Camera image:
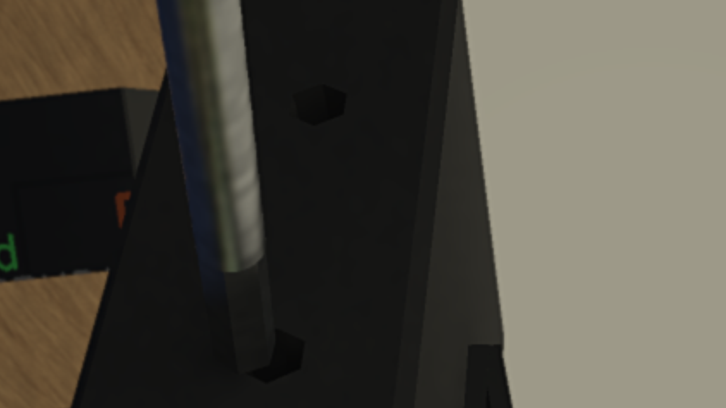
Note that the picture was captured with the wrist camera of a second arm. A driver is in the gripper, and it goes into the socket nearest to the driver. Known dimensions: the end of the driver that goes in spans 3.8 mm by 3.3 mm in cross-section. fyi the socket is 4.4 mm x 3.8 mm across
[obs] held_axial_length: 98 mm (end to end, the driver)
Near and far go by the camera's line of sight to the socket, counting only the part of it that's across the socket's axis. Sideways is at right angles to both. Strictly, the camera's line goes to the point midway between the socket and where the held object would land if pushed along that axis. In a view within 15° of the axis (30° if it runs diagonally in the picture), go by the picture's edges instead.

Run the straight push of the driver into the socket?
Not yet. Tilt the driver's tail end 6° to the left and 5° away from the viewer, pivoting on its tip. Twist it 4° anticlockwise, as seen from its tail end. Move the driver 1 mm to the right and 1 mm toward the viewer. Then push it straight in.
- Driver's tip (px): [245, 351]
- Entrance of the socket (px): [271, 355]
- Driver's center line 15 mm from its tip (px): [223, 185]
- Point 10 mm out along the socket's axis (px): [237, 242]
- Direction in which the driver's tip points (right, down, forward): [-0.12, 0.60, 0.79]

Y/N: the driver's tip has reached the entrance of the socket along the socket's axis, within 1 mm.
Yes
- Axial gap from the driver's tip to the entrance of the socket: 0 mm
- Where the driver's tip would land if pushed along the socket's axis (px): [246, 355]
